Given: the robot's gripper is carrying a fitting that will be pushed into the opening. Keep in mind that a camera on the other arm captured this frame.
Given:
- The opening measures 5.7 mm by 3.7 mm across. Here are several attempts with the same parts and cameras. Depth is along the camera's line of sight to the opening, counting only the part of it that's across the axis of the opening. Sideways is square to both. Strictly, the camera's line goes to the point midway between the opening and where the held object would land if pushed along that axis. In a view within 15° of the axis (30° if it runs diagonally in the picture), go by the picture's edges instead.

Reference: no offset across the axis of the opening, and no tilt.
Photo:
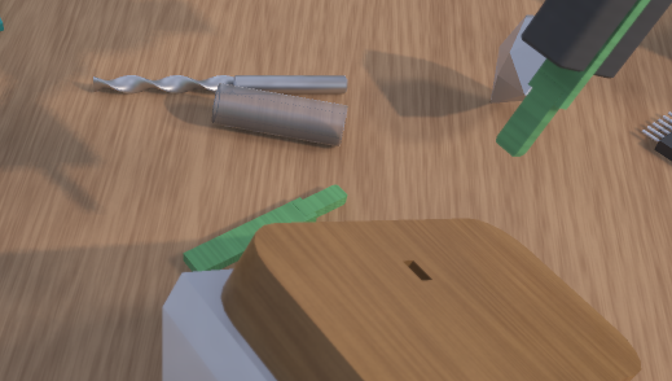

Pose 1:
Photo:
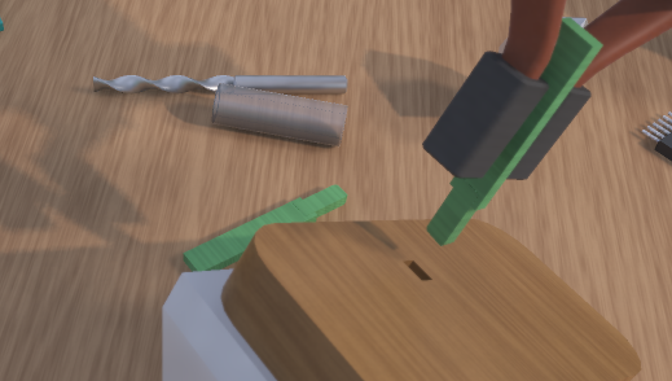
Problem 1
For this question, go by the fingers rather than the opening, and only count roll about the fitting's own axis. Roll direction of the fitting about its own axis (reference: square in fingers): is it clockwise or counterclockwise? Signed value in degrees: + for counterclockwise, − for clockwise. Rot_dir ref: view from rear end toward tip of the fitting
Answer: 0.5
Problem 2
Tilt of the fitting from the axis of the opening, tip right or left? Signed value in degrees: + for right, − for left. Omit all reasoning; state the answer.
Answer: 1.4
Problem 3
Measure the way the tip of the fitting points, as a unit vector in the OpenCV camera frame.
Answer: [-0.29, 0.66, 0.69]
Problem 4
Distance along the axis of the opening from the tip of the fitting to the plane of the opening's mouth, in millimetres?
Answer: 7 mm

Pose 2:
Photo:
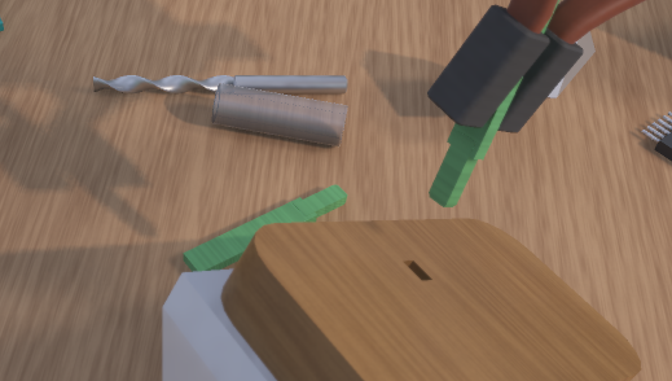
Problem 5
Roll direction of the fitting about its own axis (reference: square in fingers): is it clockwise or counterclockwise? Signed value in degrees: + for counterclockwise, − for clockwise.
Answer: -7.4
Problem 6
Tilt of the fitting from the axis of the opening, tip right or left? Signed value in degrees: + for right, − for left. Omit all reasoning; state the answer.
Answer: 10.4
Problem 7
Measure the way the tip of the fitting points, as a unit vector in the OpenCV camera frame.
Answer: [-0.28, 0.84, 0.46]
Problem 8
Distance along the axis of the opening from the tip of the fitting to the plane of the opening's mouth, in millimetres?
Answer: 12 mm

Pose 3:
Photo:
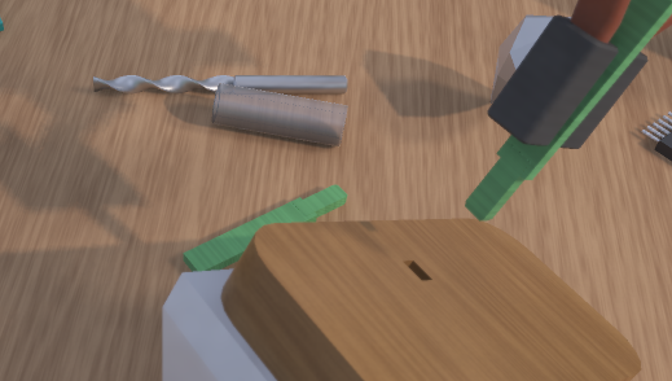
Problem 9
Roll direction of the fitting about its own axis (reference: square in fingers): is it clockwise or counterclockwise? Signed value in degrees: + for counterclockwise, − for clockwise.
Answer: 0.0
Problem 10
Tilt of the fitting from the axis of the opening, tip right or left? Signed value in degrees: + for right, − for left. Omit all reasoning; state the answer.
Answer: -2.0
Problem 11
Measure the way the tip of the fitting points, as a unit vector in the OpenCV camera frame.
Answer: [-0.44, 0.71, 0.55]
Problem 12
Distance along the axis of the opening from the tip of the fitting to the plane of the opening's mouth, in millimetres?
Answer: 16 mm

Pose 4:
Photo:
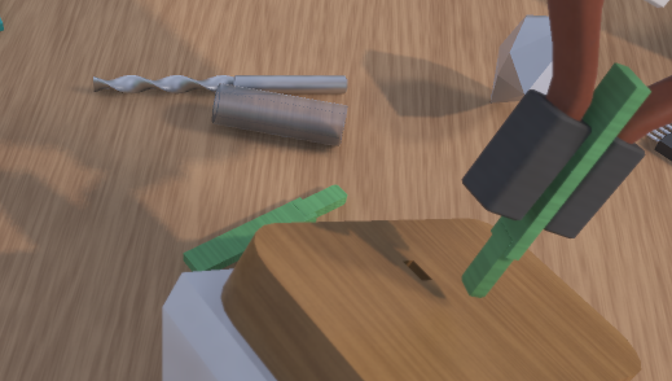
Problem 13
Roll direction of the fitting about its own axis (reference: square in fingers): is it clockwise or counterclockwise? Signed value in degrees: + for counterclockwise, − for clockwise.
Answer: -6.7
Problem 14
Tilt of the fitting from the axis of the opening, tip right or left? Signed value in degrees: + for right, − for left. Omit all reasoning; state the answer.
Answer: 1.3
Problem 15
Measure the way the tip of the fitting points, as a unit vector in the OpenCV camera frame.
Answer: [-0.35, 0.71, 0.61]
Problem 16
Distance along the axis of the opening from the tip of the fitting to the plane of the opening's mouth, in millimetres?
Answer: 5 mm

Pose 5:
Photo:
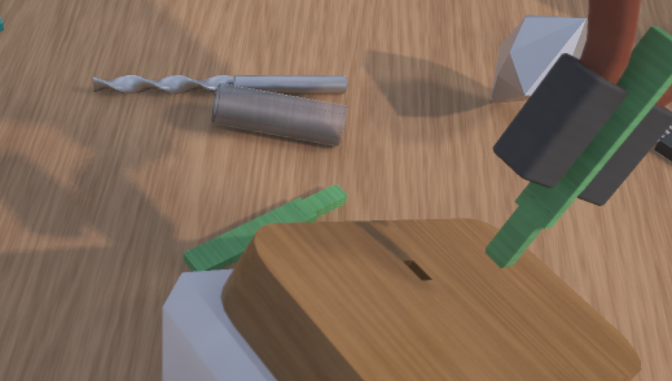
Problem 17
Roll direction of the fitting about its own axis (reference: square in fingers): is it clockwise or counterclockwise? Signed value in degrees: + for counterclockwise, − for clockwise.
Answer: 16.0
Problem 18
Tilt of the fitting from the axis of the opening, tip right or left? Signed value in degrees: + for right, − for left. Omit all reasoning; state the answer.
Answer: 0.0
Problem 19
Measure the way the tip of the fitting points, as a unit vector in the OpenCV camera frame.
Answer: [-0.38, 0.71, 0.59]
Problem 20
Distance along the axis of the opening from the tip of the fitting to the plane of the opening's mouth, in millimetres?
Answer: 12 mm

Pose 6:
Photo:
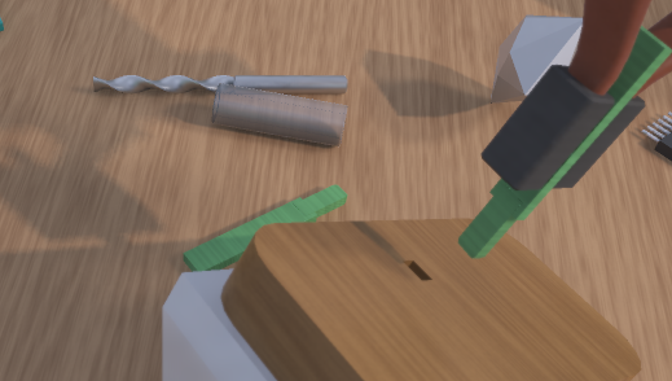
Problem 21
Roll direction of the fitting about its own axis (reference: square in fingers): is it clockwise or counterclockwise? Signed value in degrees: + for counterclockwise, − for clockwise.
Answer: -5.4
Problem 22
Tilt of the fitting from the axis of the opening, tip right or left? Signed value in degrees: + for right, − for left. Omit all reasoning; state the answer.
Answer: -2.5
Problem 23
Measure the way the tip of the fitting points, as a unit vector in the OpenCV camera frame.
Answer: [-0.44, 0.70, 0.56]
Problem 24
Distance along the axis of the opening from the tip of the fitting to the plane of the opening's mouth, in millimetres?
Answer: 10 mm

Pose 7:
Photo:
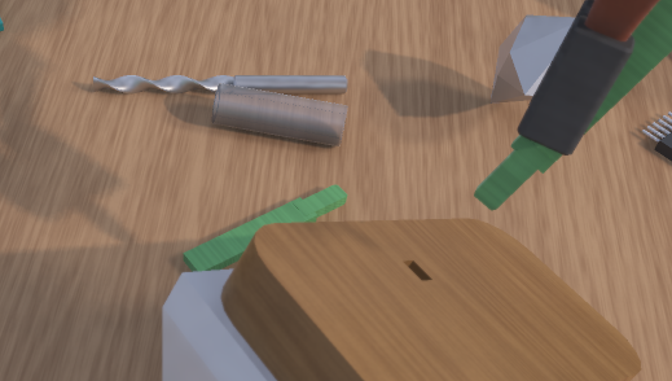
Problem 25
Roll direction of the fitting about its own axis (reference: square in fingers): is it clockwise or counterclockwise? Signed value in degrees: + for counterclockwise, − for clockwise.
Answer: -1.1
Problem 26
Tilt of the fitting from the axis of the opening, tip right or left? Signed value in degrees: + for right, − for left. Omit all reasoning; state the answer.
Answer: -7.9
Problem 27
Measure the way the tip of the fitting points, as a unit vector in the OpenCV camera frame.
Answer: [-0.50, 0.63, 0.59]
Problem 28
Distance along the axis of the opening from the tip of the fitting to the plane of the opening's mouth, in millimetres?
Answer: 19 mm
